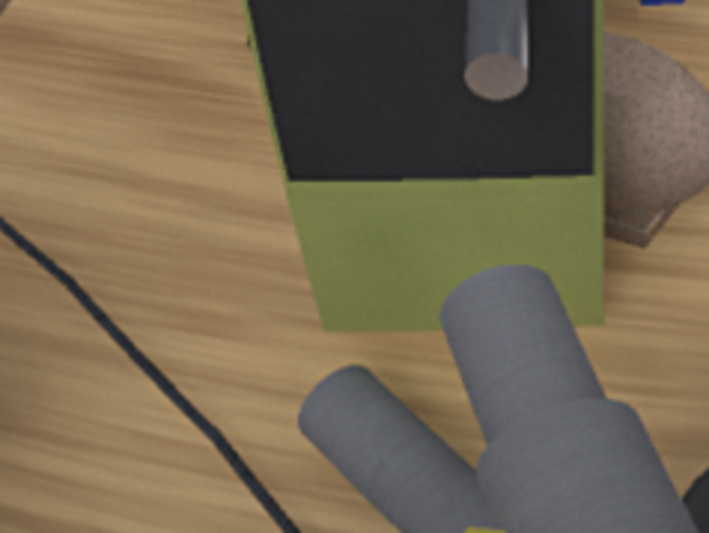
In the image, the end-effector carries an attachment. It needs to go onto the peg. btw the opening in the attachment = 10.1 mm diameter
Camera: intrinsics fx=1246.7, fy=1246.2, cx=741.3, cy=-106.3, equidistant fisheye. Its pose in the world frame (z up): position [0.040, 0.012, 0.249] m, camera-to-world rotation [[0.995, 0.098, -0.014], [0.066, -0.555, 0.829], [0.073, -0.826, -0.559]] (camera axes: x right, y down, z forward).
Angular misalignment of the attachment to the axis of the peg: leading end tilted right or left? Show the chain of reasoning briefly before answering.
Leading end at (496, 303)
30 mm back along its center line: (576, 489)
If it were straight, that would be at (501, 501)
The difference has a component of 75.5 px right
At about 8.5 px/mm, that's 75.5 / 8.5 = 8.9 mm
Its back end leans asin(8.9 / 30) = 17° that way, so its leading end points left
Answer: Left

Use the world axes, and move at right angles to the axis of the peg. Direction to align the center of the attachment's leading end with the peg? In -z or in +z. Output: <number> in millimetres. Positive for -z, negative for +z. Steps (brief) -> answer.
Move right ≈ 0.0 mm, along [0.98, 0.21, -0.06]
Move away from the camera ≈ -2.7 mm, along [-0.06, -0.01, -1.00]
z: 0.0 × -0.06 + -2.7 × -1.0 = 2.7 mm
Answer: -2.7

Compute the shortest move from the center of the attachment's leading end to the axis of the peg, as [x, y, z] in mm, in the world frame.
[0.2, 0.0, 2.7]

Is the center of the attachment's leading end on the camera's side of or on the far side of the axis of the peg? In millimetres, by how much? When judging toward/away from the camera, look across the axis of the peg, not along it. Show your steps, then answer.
Leading end at (496, 303), peg at (496, 76)
Gap along the axis ≈ 41.6 mm
Pushed straight on, it lands at (496, 89)
Its miss has a component of 12.7 px away from the camera
Scale that way ≈ 4.7 px/mm
Offset = 12.7 / 4.7 = 2.7 mm
Answer: 2.7 mm to the far side

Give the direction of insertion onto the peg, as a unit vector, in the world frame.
[-0.21, 0.98, 0.00]
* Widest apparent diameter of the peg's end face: 63 px
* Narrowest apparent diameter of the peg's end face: 46 px
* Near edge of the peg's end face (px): (496, 53)
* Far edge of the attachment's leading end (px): (497, 338)
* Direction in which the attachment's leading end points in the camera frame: [-0.43, -0.54, 0.73]
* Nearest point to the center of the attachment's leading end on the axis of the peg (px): (496, 290)
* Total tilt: 17 degrees
